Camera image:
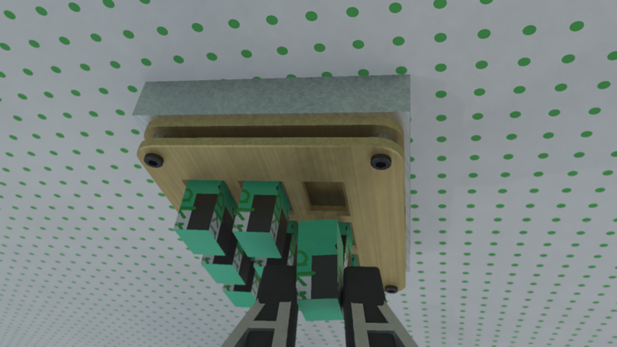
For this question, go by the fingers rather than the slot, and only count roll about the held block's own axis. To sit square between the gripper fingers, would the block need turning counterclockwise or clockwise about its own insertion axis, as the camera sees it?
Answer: Clockwise
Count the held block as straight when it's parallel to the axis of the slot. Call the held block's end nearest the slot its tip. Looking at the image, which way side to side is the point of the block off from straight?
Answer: Left
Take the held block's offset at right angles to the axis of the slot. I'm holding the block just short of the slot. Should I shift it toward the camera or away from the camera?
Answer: I should shift it toward the camera.
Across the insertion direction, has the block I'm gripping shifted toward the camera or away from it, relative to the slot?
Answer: It has shifted away from the camera.
